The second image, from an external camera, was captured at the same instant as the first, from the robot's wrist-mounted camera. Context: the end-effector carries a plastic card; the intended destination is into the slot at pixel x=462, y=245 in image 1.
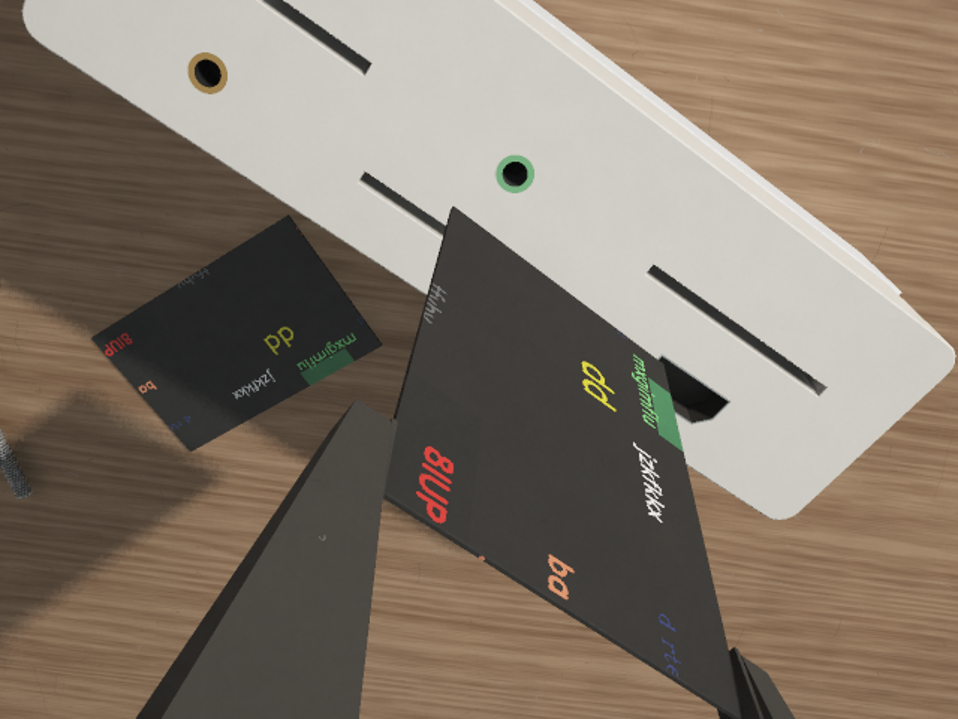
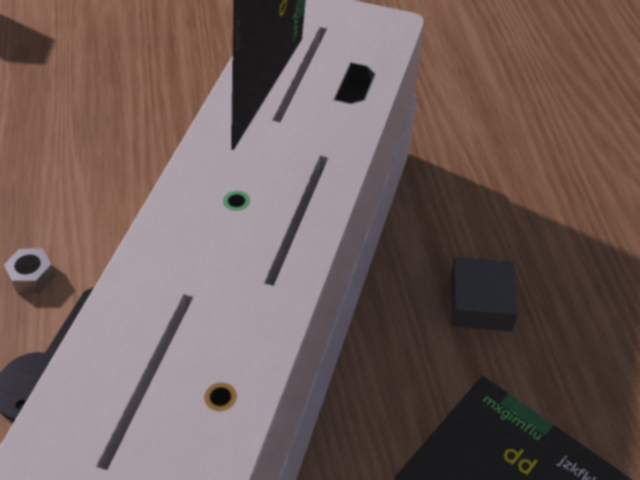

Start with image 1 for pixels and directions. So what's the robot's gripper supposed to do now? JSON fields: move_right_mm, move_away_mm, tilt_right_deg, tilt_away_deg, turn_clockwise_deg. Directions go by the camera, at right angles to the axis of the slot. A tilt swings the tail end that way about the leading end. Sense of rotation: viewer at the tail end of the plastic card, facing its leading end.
{"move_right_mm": -21.1, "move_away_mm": 3.0, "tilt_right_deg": 2, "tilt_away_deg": -3, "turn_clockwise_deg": -3}

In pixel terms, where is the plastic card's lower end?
x=561, y=289

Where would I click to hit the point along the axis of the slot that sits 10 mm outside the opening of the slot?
x=460, y=260

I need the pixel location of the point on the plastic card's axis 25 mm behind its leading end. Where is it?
x=563, y=350

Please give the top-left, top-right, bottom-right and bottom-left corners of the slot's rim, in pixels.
x=364, y=171, x=562, y=305, x=554, y=314, x=357, y=182

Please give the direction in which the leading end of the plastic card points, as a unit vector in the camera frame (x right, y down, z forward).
[0.07, -0.50, 0.87]

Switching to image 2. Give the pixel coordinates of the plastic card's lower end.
x=268, y=91

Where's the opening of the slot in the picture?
x=298, y=216

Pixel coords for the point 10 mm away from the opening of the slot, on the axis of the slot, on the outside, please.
x=298, y=194

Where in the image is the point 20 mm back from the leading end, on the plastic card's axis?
x=272, y=37

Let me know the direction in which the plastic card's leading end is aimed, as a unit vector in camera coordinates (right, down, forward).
[-0.09, 0.62, 0.78]

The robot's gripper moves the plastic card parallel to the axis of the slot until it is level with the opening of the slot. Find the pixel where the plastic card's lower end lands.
x=270, y=171

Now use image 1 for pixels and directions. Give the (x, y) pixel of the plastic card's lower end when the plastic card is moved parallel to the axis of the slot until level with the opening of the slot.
x=553, y=233
